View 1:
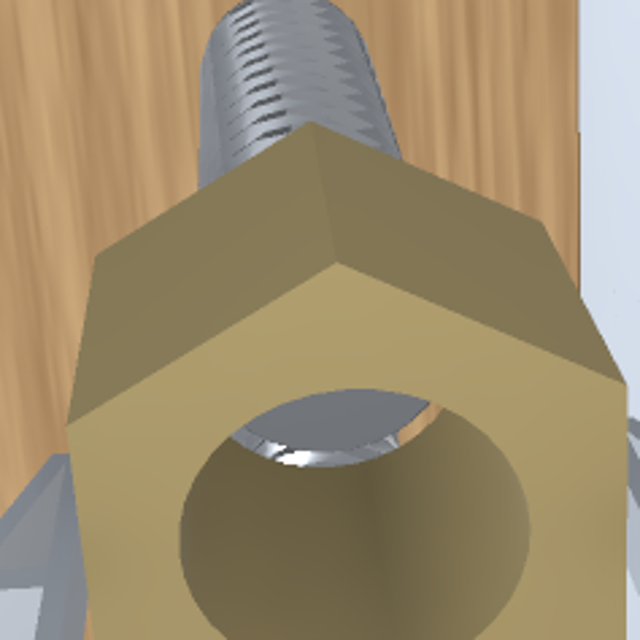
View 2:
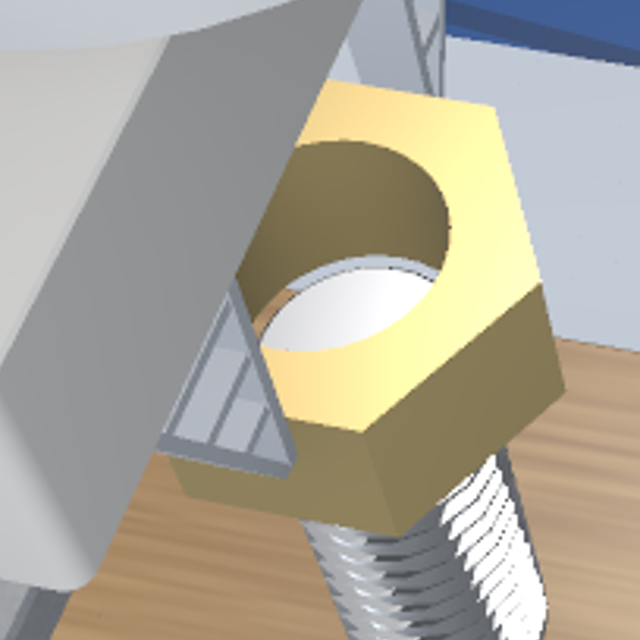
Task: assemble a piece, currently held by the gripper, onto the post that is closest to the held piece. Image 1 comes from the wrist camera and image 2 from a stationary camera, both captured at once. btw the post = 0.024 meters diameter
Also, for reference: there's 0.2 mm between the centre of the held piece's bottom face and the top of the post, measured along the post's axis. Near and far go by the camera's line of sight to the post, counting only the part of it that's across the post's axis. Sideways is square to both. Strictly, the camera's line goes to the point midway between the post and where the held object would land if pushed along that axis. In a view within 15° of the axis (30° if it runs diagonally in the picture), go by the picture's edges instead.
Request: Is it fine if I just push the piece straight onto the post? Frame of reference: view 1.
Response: Yes. It's lined up and straight, so push it straight on.
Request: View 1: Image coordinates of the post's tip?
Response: (326, 347)
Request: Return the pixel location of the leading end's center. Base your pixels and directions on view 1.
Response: (325, 348)
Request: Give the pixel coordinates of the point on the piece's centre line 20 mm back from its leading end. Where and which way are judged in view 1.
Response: (353, 536)
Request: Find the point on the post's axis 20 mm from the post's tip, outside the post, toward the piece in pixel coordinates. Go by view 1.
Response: (354, 534)
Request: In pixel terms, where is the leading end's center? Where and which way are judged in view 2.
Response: (360, 355)
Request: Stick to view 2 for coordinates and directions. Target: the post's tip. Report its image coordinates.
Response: (361, 356)
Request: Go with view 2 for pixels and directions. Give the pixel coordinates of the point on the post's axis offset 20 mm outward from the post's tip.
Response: (324, 245)
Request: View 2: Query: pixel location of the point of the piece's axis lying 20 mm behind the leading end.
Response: (323, 244)
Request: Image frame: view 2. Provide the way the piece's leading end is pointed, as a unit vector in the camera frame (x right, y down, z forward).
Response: [0.01, 0.64, 0.77]
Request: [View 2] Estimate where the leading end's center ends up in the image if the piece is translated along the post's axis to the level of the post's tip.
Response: (360, 357)
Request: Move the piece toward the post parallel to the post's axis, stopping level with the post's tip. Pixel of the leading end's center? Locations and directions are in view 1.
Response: (325, 346)
